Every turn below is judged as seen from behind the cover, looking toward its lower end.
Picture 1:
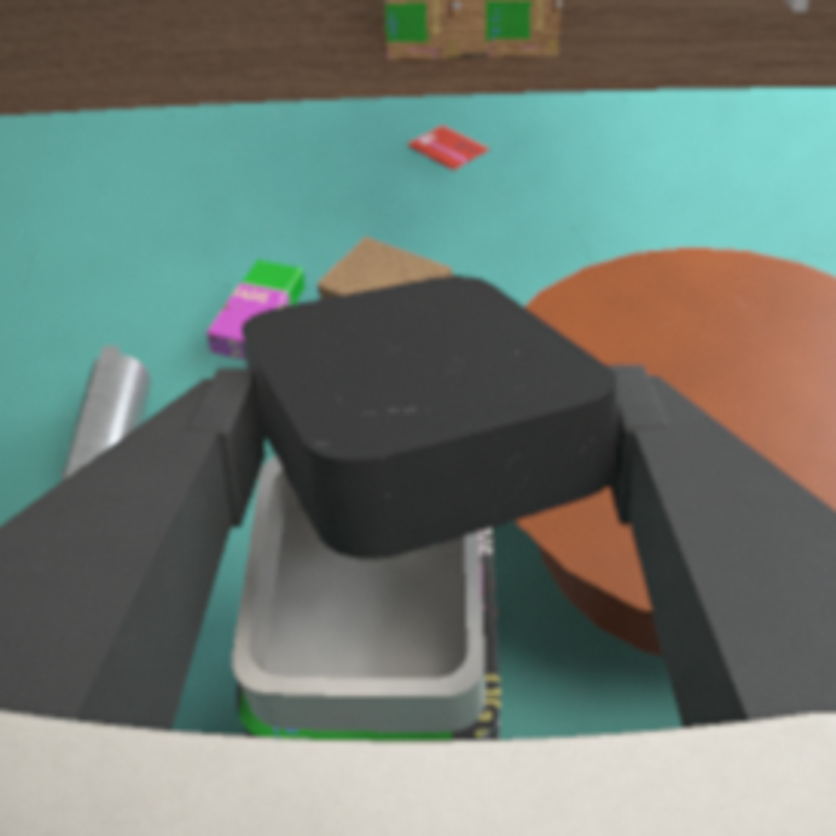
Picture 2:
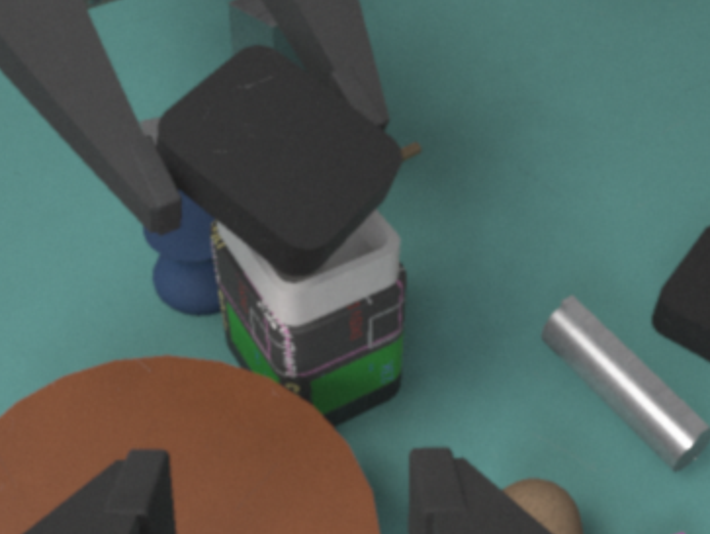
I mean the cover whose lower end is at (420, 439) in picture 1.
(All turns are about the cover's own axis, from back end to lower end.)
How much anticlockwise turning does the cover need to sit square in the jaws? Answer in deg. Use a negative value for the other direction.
-23.4
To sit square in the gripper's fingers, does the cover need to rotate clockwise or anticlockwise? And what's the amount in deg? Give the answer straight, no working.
23.4° clockwise
